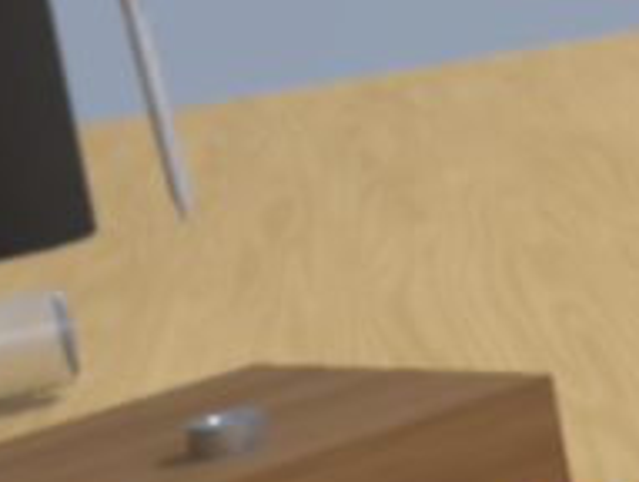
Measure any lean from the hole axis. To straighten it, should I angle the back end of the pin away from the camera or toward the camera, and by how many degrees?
Toward the camera, 9 degrees

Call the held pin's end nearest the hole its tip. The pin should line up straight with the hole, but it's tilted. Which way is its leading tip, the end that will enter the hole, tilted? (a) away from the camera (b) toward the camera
b

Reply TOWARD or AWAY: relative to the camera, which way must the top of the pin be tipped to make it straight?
TOWARD

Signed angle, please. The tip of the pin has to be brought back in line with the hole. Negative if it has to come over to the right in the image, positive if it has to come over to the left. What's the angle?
3°

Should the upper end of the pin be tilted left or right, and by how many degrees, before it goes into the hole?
Right, 3 degrees
